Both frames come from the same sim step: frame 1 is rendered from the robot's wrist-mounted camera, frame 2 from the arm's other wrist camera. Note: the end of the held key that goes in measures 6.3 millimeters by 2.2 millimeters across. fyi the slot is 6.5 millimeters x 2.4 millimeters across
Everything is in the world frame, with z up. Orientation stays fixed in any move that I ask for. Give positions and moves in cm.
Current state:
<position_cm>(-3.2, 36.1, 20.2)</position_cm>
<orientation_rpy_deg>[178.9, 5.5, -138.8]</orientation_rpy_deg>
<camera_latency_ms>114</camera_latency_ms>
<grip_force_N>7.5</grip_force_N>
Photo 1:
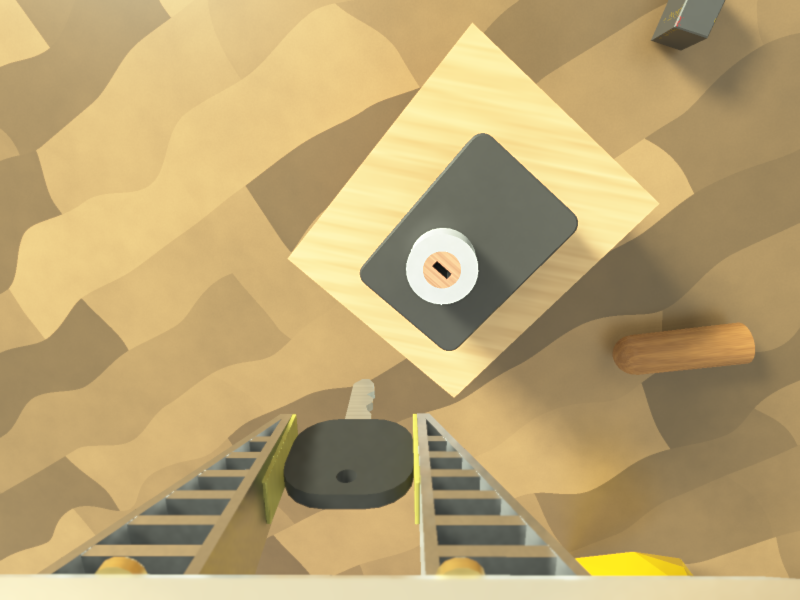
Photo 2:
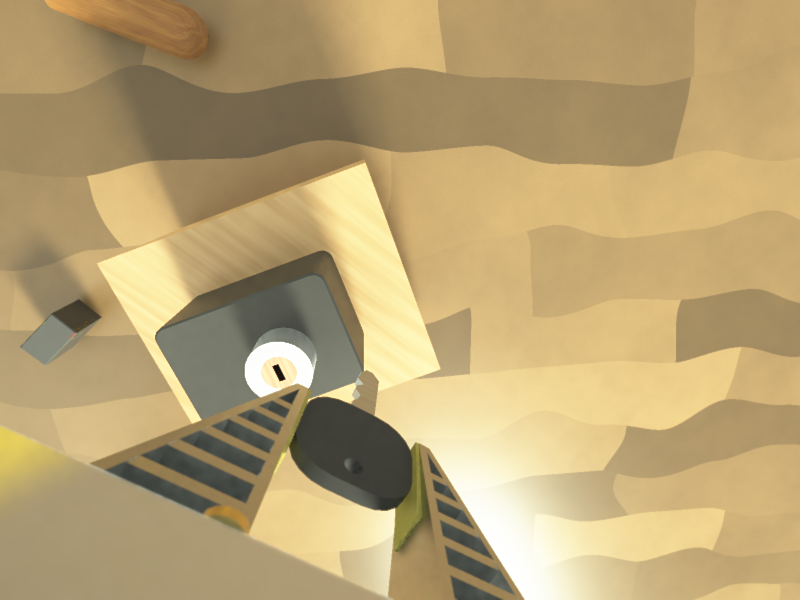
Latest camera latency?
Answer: 114 ms
